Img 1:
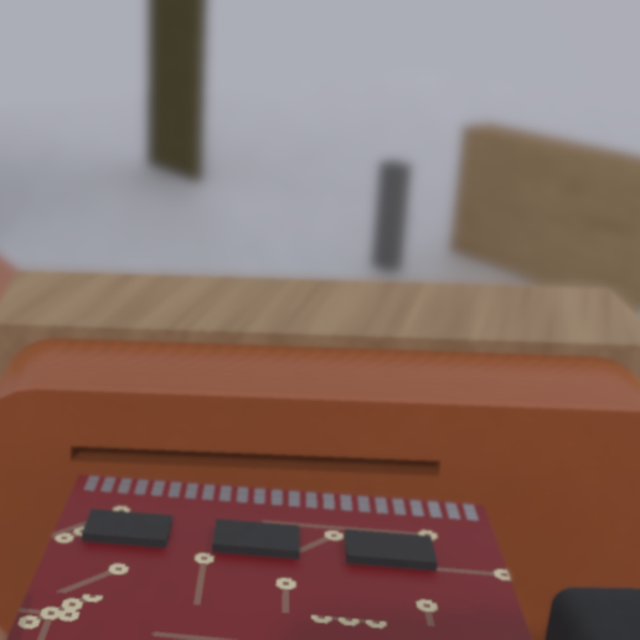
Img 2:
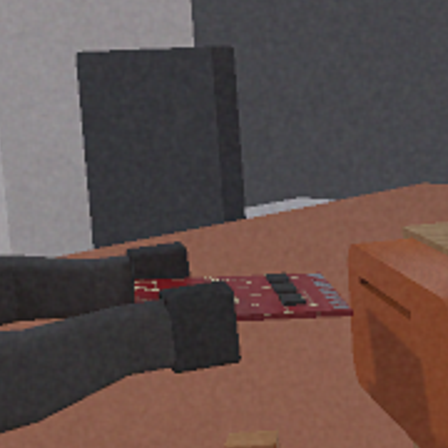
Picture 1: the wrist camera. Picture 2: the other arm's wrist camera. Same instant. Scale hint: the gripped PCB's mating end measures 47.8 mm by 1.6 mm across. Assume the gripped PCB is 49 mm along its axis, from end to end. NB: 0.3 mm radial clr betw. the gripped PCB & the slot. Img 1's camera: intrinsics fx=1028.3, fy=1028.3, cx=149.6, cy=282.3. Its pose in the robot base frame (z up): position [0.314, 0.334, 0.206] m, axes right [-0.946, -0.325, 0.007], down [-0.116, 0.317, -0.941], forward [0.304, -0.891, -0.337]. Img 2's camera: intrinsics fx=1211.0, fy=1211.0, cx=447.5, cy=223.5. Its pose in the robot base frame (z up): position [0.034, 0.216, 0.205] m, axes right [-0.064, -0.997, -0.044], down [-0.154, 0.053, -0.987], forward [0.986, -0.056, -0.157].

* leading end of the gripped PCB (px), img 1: [276, 494]
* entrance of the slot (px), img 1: [253, 461]
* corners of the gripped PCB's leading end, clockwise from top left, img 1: [82, 473], [479, 503], [478, 516], [82, 485]
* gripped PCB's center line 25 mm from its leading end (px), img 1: [271, 618]
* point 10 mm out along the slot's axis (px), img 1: [255, 501]
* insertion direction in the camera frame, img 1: [0.07, -0.34, 0.94]
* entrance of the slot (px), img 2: [382, 296]
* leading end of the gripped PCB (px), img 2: [335, 292]
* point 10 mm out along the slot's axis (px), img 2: [345, 300]
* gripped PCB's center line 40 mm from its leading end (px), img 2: [173, 299]
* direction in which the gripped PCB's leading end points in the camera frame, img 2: [0.97, -0.03, 0.25]
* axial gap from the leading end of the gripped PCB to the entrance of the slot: 1.28 cm
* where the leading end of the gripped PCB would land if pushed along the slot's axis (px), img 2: [384, 287]
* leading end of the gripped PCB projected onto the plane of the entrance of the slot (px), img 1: [271, 442]
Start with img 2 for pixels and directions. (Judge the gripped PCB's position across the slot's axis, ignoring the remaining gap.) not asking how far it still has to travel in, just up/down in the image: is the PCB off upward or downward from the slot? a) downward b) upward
b
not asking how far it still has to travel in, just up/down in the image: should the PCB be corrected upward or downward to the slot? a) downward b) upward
a
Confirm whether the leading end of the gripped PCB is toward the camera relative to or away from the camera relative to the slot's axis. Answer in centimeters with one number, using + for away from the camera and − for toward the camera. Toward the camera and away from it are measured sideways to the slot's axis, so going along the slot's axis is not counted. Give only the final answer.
-0.29
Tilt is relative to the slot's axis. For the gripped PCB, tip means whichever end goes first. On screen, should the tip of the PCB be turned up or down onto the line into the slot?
up
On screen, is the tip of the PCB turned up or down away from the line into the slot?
down
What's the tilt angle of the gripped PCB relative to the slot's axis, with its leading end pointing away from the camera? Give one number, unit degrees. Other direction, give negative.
-3
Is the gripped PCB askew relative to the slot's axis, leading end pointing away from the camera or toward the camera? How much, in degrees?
toward, 3°
